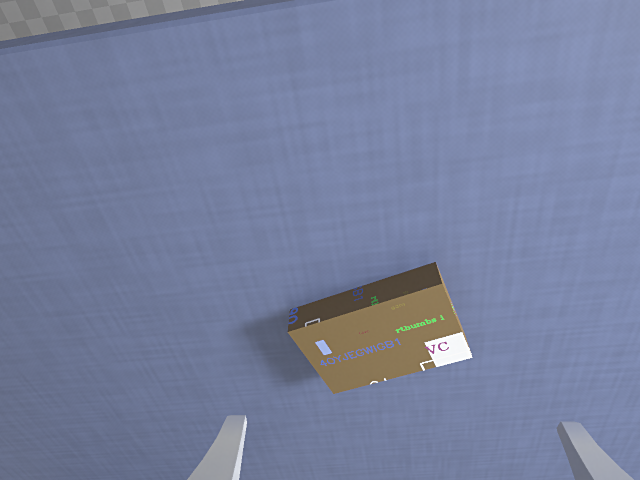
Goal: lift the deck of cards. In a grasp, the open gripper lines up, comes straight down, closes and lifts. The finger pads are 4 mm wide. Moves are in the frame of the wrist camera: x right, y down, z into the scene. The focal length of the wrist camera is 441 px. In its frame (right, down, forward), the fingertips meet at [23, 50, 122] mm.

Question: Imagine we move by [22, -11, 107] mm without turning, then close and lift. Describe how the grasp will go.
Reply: The fingers miss it, and close on air.

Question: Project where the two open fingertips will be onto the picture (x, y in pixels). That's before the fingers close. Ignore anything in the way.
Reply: [323, 314] and [489, 317]

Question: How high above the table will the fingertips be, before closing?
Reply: 26 mm

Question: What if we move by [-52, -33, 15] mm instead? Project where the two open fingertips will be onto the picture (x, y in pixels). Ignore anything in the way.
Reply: [88, 292] and [364, 297]

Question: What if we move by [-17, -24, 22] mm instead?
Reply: [205, 318] and [468, 323]

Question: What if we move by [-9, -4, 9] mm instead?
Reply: [221, 391] and [510, 397]

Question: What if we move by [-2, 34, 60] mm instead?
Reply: [265, 441] and [474, 445]

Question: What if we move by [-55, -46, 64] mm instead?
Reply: [142, 247] and [346, 250]
